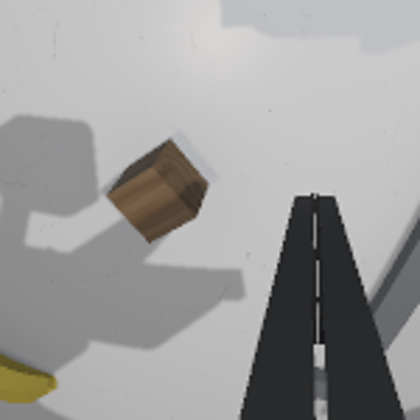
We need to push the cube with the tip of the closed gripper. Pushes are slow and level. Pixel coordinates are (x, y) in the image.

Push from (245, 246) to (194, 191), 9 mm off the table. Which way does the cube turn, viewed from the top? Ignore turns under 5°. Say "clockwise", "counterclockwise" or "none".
counterclockwise
